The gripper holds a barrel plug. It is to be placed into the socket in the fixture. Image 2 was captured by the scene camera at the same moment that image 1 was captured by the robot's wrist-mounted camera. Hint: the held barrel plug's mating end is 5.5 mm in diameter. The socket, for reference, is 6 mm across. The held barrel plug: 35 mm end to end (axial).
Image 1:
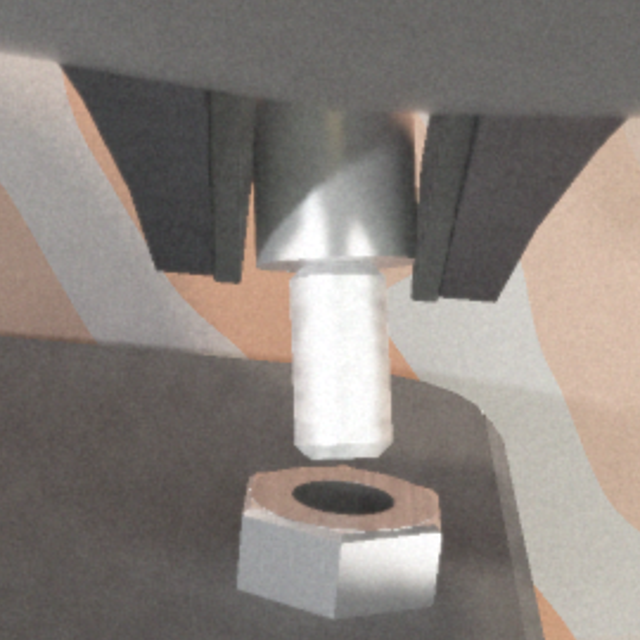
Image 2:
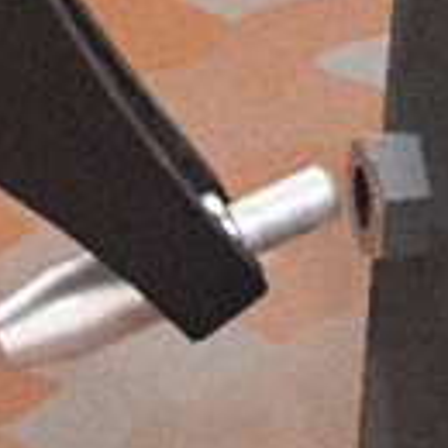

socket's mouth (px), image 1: (343,498)
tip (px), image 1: (344,458)
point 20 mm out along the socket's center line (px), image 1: (377,154)
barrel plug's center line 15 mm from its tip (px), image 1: (334,193)
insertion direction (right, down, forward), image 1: [-0.09, 0.94, 0.32]
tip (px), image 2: (334,188)
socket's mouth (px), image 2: (362,197)
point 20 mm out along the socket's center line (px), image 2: (157,217)
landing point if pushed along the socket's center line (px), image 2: (363,185)
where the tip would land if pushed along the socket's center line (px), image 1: (339,506)

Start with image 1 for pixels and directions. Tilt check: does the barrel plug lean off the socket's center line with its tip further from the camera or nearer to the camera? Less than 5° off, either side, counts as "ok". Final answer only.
nearer

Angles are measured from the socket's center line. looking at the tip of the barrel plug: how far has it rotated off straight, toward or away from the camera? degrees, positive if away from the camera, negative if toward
-18°

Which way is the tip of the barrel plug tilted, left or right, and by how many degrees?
Right, 8 degrees

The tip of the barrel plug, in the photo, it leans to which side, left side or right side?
right

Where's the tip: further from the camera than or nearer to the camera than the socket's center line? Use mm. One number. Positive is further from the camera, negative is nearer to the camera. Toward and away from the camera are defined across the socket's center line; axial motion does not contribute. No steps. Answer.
-1.5

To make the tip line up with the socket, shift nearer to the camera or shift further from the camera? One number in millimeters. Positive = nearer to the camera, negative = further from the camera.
-1.5
